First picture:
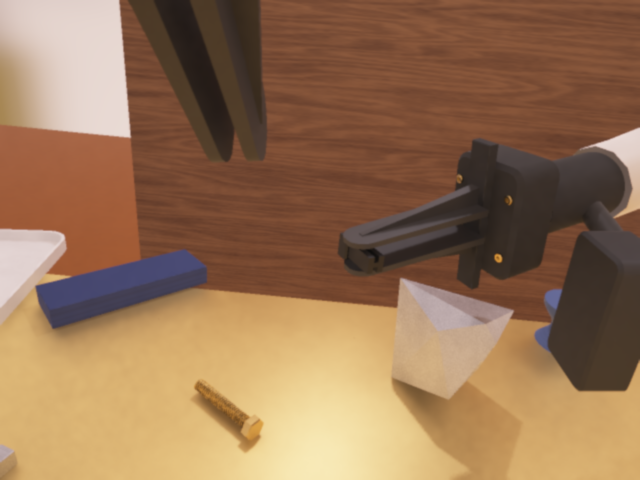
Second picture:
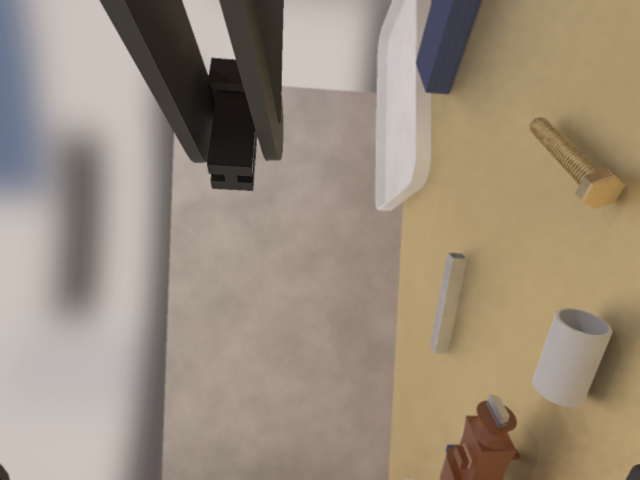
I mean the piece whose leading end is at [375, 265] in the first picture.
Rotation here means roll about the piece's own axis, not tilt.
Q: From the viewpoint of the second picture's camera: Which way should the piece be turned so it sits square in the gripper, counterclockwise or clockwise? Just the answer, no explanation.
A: counterclockwise

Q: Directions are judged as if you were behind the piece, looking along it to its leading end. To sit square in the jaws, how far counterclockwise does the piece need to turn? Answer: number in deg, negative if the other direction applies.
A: -9

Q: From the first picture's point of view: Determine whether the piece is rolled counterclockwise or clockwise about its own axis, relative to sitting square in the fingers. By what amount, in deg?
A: 9° clockwise

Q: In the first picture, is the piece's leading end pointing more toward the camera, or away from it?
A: toward
